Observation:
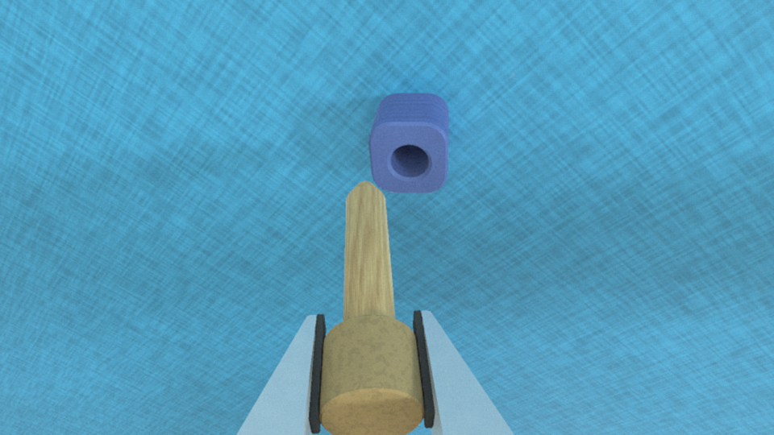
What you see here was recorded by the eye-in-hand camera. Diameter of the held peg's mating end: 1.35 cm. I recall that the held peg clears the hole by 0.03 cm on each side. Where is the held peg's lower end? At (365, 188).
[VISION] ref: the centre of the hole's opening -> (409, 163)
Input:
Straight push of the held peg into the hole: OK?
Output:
Not yet. Swing the held peg's tail end 9.5 deg left, pivoting on its tip. Shift the held peg 13.6 mm right and 7.2 mm closer to the camera. Then push it straight in.
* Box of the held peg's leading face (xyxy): [356, 181, 374, 194]
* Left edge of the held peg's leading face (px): (356, 187)
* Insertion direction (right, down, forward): [0.11, -0.63, 0.77]
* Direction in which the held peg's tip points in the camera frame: [-0.05, -0.63, 0.77]
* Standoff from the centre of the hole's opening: 10.2 mm
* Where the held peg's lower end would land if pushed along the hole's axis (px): (369, 171)
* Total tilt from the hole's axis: 9.6 deg
